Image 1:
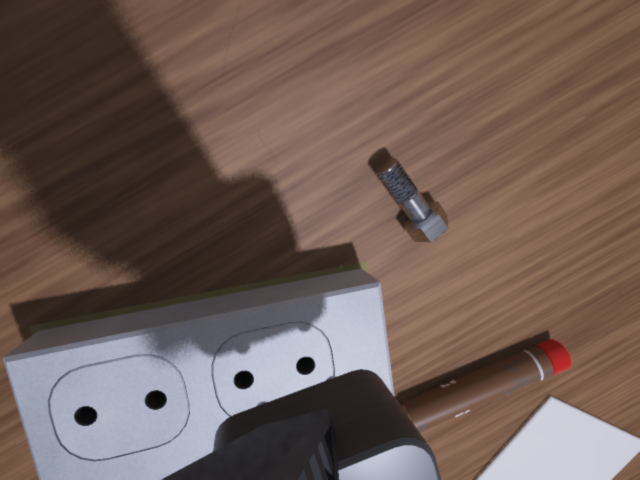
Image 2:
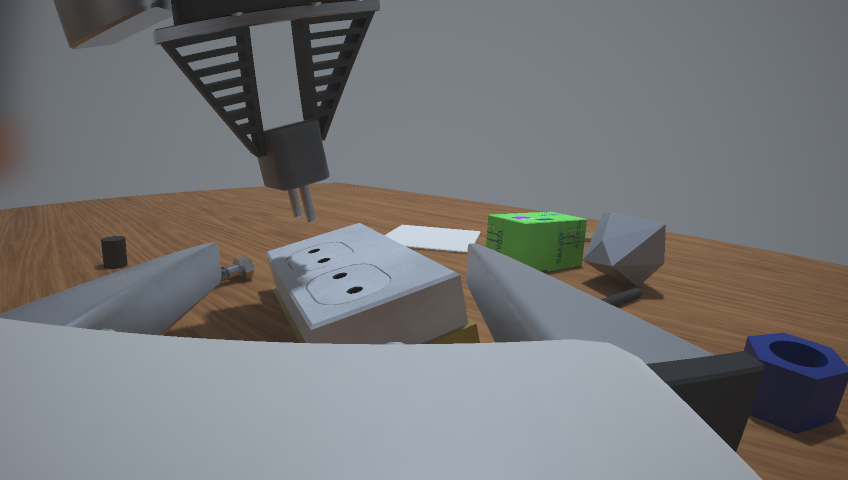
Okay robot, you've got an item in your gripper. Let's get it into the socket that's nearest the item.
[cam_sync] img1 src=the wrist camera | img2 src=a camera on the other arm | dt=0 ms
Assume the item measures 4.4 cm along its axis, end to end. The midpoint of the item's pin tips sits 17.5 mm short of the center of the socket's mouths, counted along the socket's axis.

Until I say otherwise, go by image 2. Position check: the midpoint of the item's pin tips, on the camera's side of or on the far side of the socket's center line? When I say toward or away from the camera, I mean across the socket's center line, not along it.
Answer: Far side

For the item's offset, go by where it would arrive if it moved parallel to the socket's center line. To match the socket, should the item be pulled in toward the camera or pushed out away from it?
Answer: Pulled in

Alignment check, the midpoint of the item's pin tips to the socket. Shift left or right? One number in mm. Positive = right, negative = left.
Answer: 2

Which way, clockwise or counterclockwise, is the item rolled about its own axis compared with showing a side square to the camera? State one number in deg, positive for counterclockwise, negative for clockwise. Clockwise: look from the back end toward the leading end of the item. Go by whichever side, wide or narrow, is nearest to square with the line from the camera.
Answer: 17.0

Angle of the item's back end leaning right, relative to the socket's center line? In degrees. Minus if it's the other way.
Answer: -0.3

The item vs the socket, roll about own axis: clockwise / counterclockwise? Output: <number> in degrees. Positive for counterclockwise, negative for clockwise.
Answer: 7.7
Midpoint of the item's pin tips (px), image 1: (298,395)
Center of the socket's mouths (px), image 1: (275,372)
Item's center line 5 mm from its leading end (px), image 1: (301,405)
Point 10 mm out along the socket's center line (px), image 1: (278,389)
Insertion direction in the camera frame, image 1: [-0.19, -0.14, 0.97]
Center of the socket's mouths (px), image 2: (318,255)
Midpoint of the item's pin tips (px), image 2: (305,218)
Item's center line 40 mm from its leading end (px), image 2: (284,134)
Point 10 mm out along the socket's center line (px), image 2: (313,235)
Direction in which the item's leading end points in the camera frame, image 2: [0.18, 0.93, 0.31]
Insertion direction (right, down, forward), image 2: [0.18, 0.94, 0.30]
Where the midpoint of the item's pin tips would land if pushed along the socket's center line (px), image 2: (314,253)
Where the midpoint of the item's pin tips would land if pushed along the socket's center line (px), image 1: (290,366)

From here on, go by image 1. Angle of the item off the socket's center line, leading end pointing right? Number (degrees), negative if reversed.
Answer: 0.3
